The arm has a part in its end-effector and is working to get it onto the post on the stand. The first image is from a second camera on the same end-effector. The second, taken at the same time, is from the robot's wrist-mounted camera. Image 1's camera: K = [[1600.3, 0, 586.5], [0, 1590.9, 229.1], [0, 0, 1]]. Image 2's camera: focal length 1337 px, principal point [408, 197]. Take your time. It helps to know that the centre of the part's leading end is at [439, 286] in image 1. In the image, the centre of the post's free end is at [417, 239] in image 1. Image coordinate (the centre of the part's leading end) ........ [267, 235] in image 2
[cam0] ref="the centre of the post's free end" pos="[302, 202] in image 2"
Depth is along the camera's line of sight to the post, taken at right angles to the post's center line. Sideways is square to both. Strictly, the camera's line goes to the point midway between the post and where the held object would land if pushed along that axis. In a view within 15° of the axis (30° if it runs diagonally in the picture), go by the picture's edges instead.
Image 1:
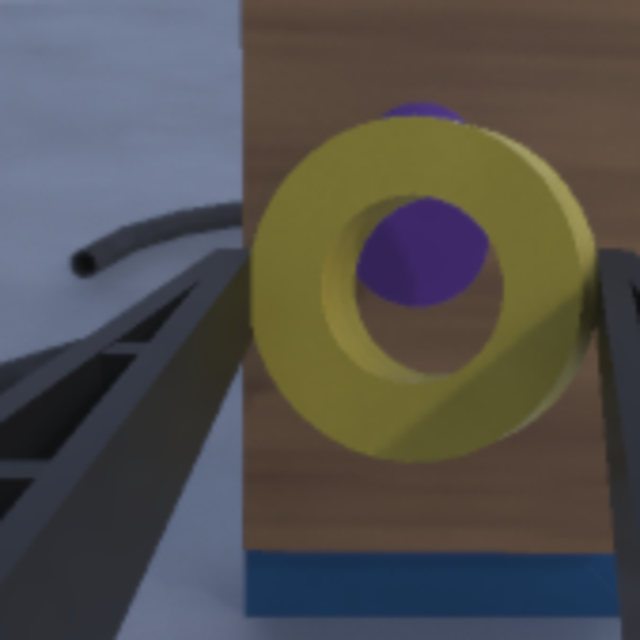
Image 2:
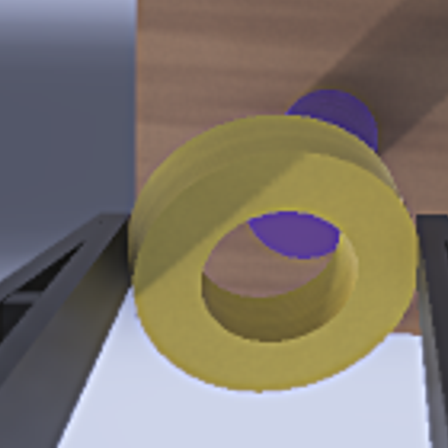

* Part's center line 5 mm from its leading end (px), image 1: [421, 287]
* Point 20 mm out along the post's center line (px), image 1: [414, 312]
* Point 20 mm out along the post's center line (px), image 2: [277, 260]
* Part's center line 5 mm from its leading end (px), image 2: [275, 264]
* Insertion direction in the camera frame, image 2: [0.04, -0.26, 0.96]
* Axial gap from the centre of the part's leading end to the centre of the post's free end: 13 mm
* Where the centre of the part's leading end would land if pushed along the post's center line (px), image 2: [284, 199]
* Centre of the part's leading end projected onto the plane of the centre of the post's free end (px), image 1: [439, 241]

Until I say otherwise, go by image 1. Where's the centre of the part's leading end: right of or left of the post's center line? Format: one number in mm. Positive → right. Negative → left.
2

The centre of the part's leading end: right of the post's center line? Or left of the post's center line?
Right

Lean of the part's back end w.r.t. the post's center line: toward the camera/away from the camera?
Toward

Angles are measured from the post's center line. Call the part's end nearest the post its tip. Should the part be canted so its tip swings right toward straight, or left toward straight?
Left

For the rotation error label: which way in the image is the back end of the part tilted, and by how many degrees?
Left, 17°
